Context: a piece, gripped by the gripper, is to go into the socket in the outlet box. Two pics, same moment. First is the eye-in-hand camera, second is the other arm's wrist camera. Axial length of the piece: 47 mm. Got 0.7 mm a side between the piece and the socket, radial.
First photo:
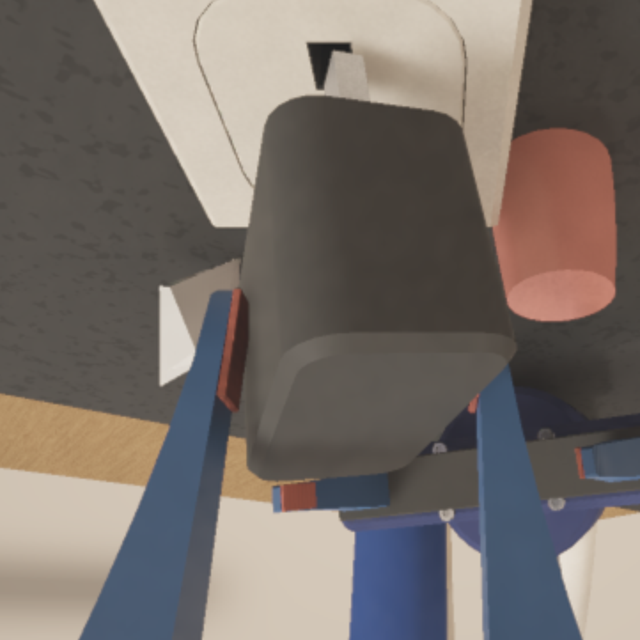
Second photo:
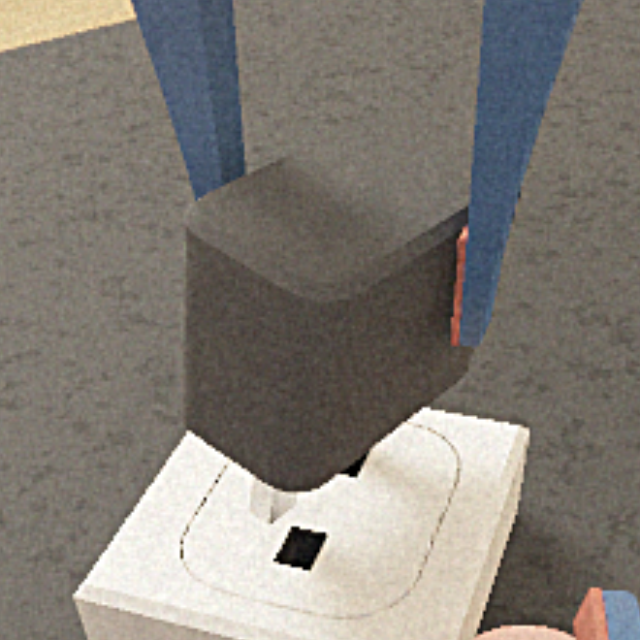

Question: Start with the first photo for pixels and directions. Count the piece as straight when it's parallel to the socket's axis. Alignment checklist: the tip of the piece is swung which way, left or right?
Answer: left
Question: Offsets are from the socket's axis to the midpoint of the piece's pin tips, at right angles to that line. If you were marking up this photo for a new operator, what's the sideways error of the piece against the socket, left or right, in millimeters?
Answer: Left, 2.3 mm
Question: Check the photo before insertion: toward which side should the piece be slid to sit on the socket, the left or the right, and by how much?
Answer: The right, 2.3 mm
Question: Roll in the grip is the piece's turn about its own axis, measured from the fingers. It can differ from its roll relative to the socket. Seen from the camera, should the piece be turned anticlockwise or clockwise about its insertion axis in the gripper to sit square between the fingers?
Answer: Anticlockwise
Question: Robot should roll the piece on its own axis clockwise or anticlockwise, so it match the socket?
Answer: anticlockwise
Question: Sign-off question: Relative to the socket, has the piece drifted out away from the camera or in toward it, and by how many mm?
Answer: In toward the camera, 1.8 mm
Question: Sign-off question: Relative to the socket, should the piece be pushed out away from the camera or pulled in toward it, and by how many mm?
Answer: Out away from the camera, 1.8 mm
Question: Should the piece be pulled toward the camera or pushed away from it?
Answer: pushed
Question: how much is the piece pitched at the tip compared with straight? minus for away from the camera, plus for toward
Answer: -2°
